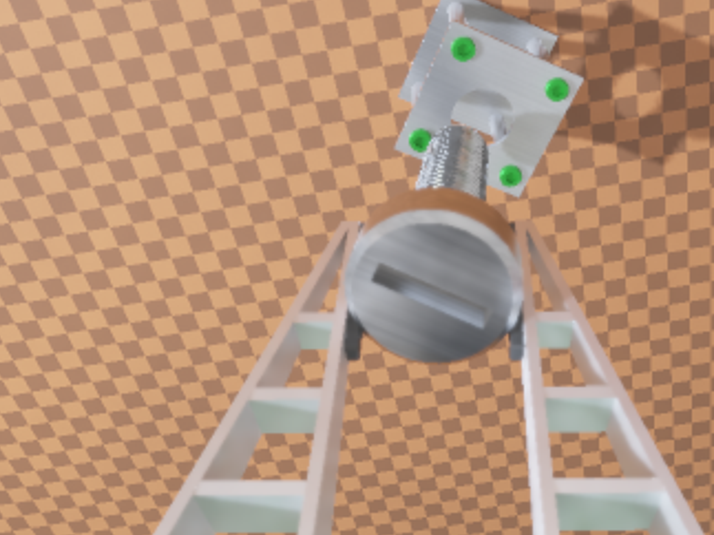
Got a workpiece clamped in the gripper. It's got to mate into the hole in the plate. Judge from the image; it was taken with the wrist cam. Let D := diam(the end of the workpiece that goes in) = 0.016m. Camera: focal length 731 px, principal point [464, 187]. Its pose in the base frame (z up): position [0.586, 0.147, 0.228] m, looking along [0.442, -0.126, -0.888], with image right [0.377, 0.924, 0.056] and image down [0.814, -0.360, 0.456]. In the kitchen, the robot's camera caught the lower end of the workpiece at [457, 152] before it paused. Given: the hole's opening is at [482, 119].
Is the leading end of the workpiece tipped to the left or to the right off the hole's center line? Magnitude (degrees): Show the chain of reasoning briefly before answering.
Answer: Leading end at [457, 152]
50 mm back along its center line: [441, 242]
If it were straight, that would be at [470, 259]
The difference has a component of 25.2 px to the left
At about 5.17 px/mm, that's 25.2 / 5.17 = 4.9 mm
Its tail end leans asin(4.9 / 50) = 6° that way, so its leading end points to the right
=> Right, 6 degrees

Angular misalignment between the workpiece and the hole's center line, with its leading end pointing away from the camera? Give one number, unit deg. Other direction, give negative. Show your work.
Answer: If it were straight, the workpiece would be seen about 25° from end-on
It's seen about 20° from end-on
Its tail end leans 25 - 20 = 5° nearer to the camera, so its leading end points further from the camera
=> 5

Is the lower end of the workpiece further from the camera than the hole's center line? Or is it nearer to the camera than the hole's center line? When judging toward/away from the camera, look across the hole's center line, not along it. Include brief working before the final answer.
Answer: Leading end at [457, 152], hole at [482, 119]
Gap along the axis ≈ 15.5 mm
Pushed straight in, it lands at [455, 129]
Its miss has a component of 5.6 px further from the camera
Scale that way ≈ 3.39 px/mm
Offset = 5.6 / 3.39 = 1.7 mm
=> Further

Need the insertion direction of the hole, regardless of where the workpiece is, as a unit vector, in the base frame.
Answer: [0.00, 0.00, -1.00]

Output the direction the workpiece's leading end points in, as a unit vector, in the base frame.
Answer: [0.11, 0.07, -0.99]

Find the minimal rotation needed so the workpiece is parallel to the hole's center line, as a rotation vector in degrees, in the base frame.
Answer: [-4, 6, 0]
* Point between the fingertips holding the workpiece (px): [437, 227]
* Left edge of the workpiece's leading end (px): [430, 156]
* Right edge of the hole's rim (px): [513, 114]
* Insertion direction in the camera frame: [-0.06, -0.46, 0.89]
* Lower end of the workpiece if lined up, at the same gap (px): [487, 141]
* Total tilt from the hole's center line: 8 degrees
